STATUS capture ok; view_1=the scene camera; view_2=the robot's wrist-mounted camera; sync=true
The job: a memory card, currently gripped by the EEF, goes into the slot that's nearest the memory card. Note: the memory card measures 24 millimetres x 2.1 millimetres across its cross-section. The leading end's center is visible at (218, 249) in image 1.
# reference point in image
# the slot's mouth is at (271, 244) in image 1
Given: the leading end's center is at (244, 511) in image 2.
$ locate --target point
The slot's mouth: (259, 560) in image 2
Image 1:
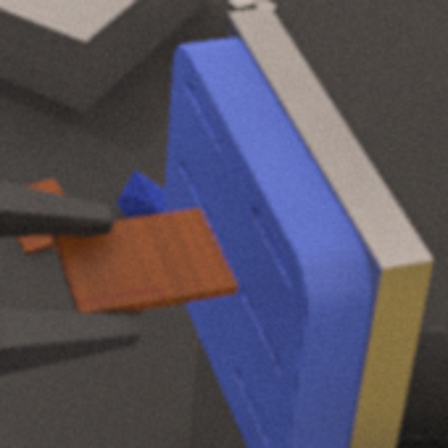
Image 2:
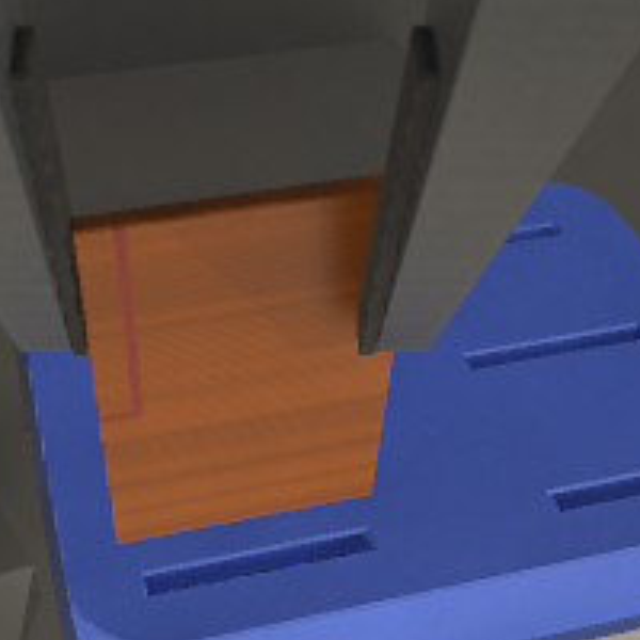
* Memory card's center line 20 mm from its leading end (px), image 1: (123, 265)
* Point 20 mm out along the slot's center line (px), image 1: (178, 259)
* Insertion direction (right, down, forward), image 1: [0.97, -0.12, 0.23]
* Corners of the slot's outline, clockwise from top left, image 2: (143, 574), (365, 529), (373, 546), (147, 593)
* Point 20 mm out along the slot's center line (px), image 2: (263, 422)
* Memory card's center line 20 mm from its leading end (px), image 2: (245, 339)
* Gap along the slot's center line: 12.6 mm
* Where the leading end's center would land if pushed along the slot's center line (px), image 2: (243, 592)
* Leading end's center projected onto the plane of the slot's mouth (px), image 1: (277, 239)
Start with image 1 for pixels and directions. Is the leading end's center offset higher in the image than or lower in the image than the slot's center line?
Higher
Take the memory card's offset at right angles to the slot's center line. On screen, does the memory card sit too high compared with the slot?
Yes
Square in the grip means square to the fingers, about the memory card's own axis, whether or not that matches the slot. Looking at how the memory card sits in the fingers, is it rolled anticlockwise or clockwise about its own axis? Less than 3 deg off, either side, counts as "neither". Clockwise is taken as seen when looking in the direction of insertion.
Anticlockwise
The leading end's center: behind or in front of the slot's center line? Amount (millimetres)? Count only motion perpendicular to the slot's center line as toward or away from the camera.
4.4 mm in front
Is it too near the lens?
Yes
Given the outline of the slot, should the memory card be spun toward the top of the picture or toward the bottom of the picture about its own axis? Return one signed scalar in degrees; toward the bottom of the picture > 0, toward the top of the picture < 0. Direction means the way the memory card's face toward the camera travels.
0
